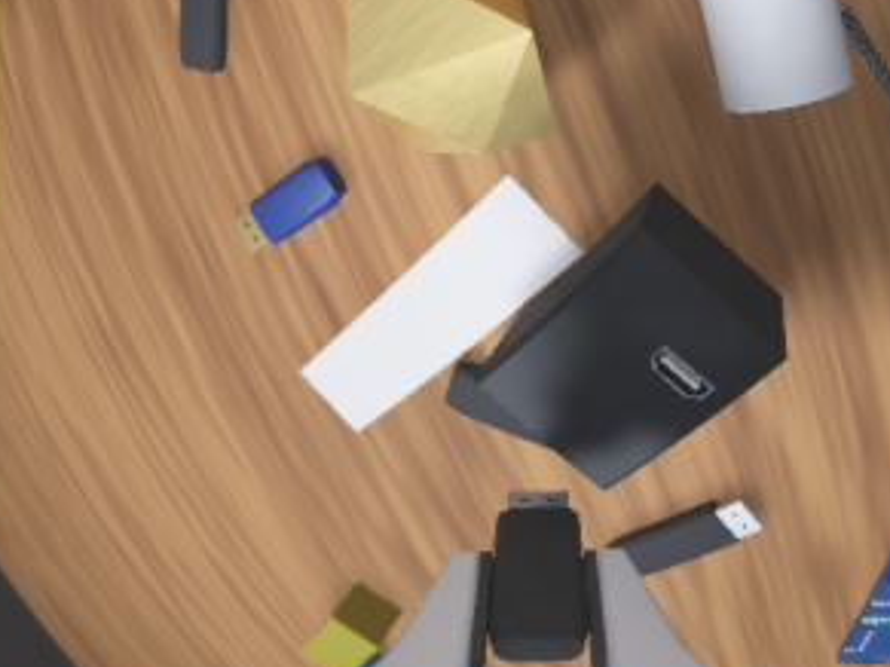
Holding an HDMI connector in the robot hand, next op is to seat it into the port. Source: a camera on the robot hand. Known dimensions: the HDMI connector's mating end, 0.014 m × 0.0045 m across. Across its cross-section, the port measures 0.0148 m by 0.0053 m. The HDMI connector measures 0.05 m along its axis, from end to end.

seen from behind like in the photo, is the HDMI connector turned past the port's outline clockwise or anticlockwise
anticlockwise
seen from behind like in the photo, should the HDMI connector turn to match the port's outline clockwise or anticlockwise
clockwise
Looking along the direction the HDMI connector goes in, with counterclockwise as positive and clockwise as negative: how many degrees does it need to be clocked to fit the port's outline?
-42°
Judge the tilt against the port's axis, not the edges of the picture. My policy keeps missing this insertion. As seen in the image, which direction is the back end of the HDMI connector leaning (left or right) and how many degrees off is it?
Right, 15 degrees
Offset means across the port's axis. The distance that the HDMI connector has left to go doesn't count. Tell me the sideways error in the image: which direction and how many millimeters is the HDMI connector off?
Left, 21.6 mm
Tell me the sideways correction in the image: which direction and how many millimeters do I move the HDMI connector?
Right, 21.6 mm
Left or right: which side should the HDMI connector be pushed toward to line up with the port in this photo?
right
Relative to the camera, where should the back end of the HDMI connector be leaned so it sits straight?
Away from the camera
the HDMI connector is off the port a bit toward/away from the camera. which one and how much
away, 37.3 mm
